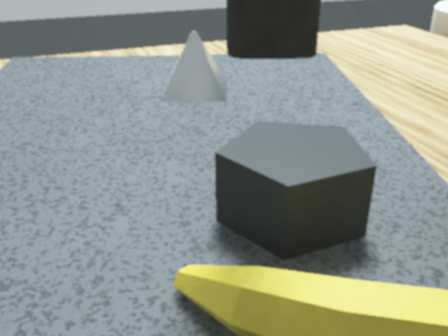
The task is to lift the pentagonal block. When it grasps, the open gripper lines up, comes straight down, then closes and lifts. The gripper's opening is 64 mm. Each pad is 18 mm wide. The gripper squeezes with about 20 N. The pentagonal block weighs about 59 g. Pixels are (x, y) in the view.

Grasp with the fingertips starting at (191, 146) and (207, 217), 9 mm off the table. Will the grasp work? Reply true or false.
false
